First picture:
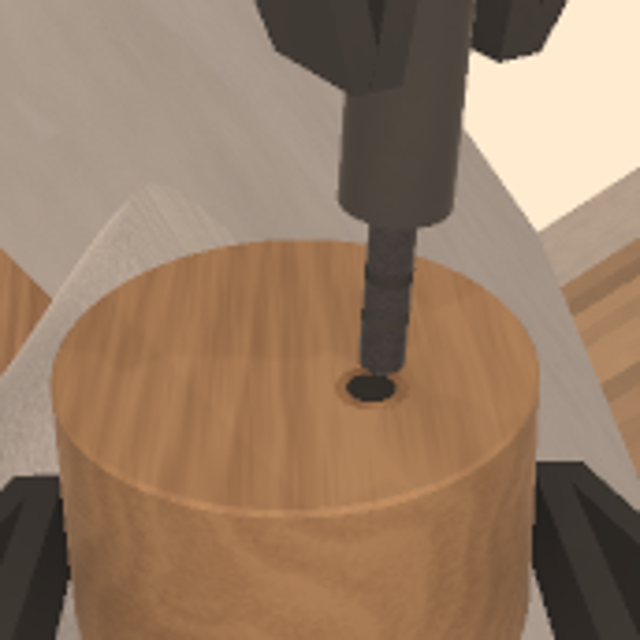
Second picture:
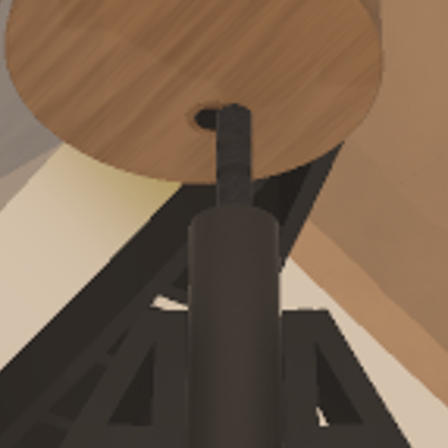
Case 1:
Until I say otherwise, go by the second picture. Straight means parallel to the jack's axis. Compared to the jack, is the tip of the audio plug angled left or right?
Left.

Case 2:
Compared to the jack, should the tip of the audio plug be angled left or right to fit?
Right.

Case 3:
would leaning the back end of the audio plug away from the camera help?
no

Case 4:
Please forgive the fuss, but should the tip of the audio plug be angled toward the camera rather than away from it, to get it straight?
No

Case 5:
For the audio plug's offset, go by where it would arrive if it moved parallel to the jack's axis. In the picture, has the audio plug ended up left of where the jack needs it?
No

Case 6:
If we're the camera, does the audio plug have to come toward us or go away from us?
away from us

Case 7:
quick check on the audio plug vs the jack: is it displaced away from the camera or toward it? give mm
toward the camera, 1.7 mm

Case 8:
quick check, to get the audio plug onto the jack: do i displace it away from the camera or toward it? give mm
away from the camera, 1.7 mm
